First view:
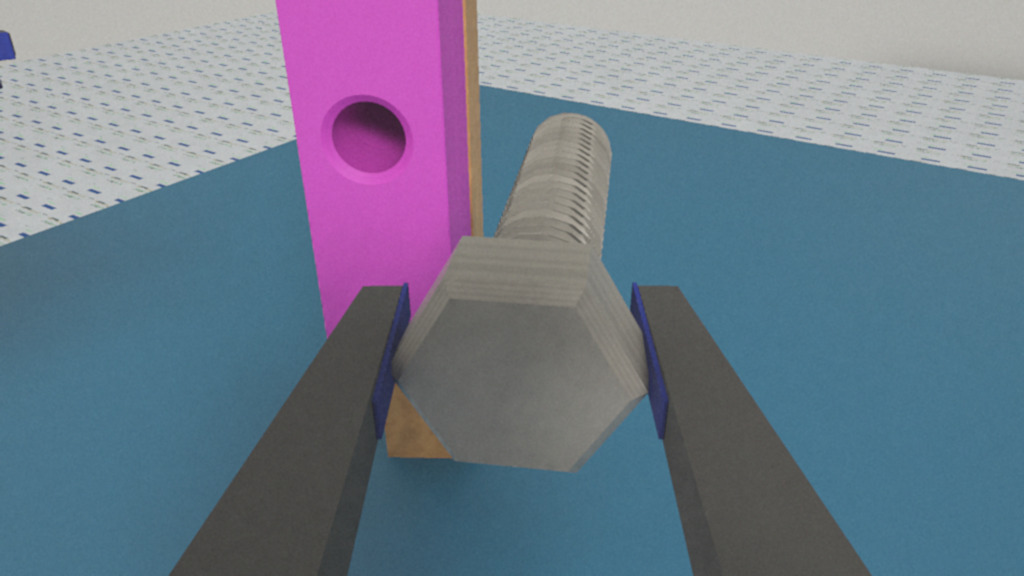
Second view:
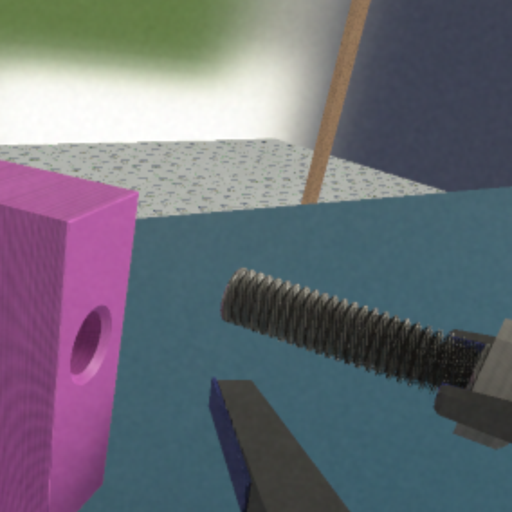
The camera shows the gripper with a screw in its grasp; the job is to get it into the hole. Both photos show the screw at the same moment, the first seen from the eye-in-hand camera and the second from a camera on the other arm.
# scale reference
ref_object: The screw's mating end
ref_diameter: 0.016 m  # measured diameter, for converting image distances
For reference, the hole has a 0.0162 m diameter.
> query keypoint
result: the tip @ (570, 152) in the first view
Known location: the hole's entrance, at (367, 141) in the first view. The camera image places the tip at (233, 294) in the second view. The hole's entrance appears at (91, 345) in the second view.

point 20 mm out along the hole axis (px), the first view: (346, 174)
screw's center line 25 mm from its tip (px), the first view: (557, 205)
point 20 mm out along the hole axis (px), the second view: (166, 371)
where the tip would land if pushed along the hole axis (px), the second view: (167, 275)
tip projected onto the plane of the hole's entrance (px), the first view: (567, 120)
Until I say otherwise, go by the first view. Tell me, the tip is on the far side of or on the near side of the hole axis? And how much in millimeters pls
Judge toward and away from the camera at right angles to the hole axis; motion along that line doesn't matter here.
18 mm to the near side
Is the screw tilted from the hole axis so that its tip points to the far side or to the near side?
near side
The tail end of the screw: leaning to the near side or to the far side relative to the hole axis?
far side
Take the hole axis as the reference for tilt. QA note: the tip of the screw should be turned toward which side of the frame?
Left
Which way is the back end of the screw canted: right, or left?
It's canted left.
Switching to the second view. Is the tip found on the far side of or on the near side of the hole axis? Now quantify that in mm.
37 mm to the far side
